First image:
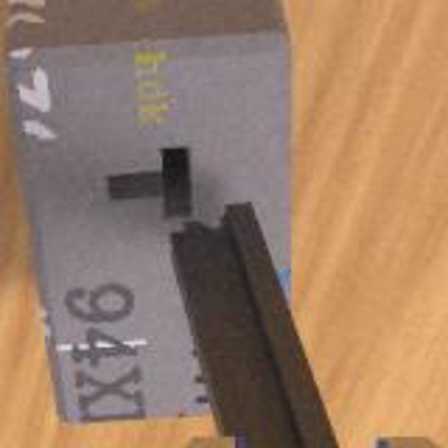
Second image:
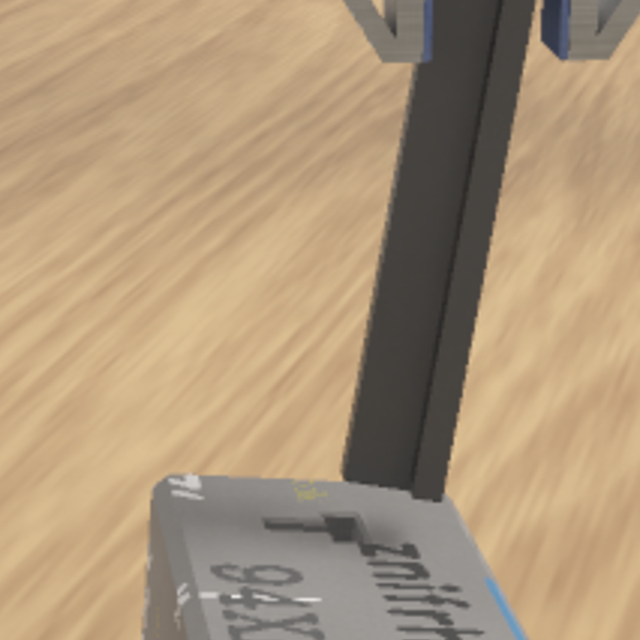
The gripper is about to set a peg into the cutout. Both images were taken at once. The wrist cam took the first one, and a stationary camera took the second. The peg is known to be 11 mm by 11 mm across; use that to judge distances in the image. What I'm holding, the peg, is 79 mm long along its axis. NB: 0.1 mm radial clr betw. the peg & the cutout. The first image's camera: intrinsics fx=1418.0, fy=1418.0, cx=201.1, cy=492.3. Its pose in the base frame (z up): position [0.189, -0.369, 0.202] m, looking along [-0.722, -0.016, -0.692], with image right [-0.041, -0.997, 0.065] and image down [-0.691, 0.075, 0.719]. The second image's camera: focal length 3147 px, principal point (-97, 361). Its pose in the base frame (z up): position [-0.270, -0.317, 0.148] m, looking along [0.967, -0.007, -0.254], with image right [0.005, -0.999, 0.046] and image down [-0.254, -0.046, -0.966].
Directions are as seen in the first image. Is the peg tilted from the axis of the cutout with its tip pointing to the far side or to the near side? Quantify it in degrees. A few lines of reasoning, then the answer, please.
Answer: If it were straight, the peg would be seen about 36° from end-on
It's seen about 34° from end-on
Its back end leans 36 - 34 = 2° to the near side, so its tip points to the far side
So: far side, 2°

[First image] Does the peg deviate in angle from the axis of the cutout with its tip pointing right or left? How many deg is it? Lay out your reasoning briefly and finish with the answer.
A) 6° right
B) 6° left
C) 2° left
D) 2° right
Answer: Tip at (210, 240)
30 mm back along its center line: (251, 375)
If it were straight, that would be at (227, 389)
The difference has a component of 25.3 px right
At about 8.36 px/mm, that's 25.3 / 8.36 = 3.0 mm
Its back end leans asin(3.0 / 30) = 6° that way, so its tip points left
So: B

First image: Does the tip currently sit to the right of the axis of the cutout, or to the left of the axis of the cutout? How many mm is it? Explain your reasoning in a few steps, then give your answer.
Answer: Tip at (210, 240), cutout at (150, 187)
Gap along the axis ≈ 6.7 mm
Pushed straight in, it lands at (206, 211)
Its miss has a component of 54.0 px right
Scale that way ≈ 7.32 px/mm
Offset = 54.0 / 7.32 = 7.4 mm
So: right, 7.4 mm

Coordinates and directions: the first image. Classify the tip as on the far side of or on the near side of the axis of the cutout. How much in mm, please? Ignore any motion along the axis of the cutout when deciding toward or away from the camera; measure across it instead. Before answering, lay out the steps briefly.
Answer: The first image: tip at (210, 240), cutout at (150, 187)
The second image: tip at (388, 485), cutout at (313, 525)
Let g be the gap along the axis, d the offset away from the first image's camera, and s the offset to the right in the first image
s ≈ 7.4 mm
In the first image it looks 7.5 mm out along the axis: 0.56 g + 0.83 d - 0.03 s = 7.5
In the second image it looks 5.4 mm out along the axis: 0.96 g - 0.29 d + 0.05 s = 5.4
Solving: g = 6.7 mm, d = 4.8 mm
So: far side, 4.8 mm

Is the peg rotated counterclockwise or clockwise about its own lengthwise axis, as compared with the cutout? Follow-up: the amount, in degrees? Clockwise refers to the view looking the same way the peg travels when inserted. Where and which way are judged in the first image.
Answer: clockwise, 2°
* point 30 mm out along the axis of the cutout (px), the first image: (160, 328)
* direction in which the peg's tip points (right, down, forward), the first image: [-0.16, -0.67, 0.73]
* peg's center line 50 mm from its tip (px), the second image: (467, 55)
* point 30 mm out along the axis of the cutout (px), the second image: (334, 276)
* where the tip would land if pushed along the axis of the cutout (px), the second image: (383, 540)
